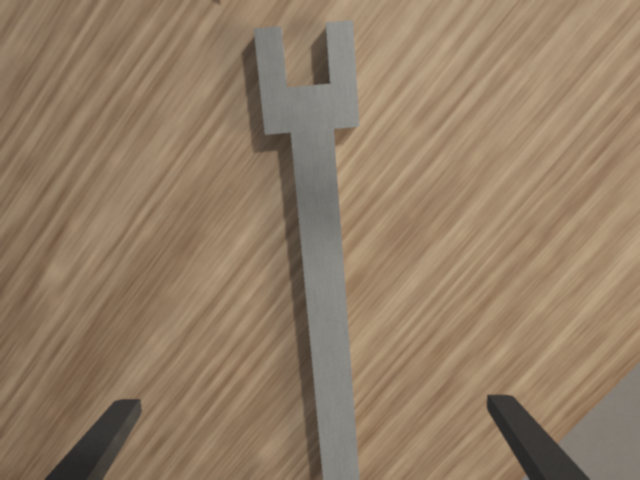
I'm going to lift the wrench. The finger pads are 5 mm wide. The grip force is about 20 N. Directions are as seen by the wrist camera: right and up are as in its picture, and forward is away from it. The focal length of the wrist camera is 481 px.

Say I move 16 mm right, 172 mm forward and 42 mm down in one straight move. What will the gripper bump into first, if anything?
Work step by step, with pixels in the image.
Path of the gripper's tip: (314, 403) to (342, 377)
Height above the table: 133 mm to -25 mm
After 151 mm, a finger hits the table at (249, 377).
Answer: The table
